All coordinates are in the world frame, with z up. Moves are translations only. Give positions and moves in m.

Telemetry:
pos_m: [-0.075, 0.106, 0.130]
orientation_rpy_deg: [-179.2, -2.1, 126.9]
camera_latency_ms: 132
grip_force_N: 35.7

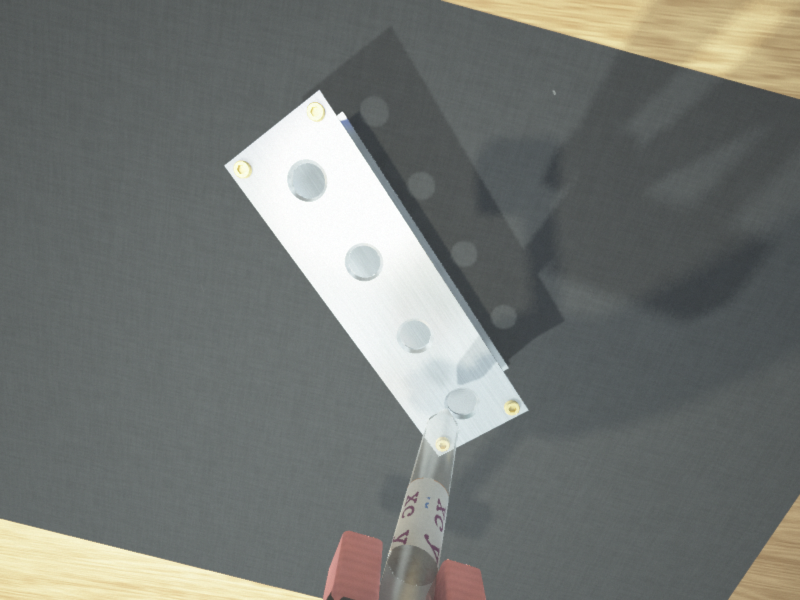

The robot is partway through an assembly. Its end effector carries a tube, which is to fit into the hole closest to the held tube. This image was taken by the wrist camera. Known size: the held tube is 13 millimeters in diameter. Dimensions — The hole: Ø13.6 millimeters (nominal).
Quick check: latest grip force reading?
35.7 N

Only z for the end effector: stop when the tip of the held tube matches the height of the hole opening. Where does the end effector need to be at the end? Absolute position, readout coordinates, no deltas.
[-0.075, 0.106, 0.118]

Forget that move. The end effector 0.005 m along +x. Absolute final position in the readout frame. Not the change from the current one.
[-0.070, 0.106, 0.130]
